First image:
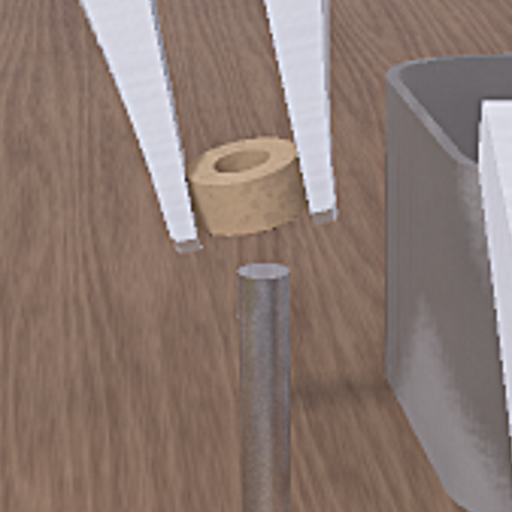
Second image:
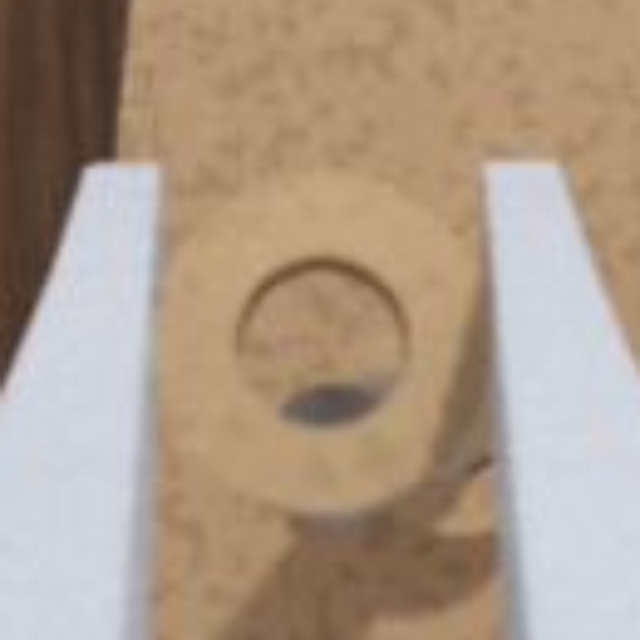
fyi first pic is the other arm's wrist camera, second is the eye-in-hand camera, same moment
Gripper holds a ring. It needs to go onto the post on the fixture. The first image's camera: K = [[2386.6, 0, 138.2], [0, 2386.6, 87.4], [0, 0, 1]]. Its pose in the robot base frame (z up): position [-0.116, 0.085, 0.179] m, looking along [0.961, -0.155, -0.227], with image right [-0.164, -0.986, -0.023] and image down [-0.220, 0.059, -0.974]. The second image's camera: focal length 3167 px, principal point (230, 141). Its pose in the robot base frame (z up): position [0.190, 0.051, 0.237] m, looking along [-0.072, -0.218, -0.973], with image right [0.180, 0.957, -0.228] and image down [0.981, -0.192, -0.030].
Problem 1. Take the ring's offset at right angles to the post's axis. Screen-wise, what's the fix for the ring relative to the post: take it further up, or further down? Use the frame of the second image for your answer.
Take it further down on the screen.

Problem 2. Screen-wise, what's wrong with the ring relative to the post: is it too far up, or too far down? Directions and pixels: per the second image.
It's too far up on the screen.

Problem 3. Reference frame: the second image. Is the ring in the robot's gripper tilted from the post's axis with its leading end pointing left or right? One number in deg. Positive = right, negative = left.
-11

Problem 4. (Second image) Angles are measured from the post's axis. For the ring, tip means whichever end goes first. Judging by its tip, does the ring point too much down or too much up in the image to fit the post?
down

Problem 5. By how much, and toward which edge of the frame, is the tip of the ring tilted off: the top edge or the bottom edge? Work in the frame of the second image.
6° toward the bottom edge
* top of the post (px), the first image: (263, 270)
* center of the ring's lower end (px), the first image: (253, 212)
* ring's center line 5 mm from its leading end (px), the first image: (245, 179)
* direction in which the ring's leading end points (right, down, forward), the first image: [0.22, 0.92, 0.32]
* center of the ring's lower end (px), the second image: (322, 353)
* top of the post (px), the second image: (333, 453)
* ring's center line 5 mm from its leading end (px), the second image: (322, 345)
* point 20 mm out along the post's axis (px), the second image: (245, 482)
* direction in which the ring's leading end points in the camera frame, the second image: [0.03, 0.13, 0.99]
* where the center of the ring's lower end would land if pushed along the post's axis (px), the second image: (361, 346)
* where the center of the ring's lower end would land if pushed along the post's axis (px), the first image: (253, 283)

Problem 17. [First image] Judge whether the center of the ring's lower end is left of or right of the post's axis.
left

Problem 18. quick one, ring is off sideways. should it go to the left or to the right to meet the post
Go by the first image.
to the right

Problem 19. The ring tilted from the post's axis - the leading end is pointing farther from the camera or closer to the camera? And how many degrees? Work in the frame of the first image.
farther, 6 degrees
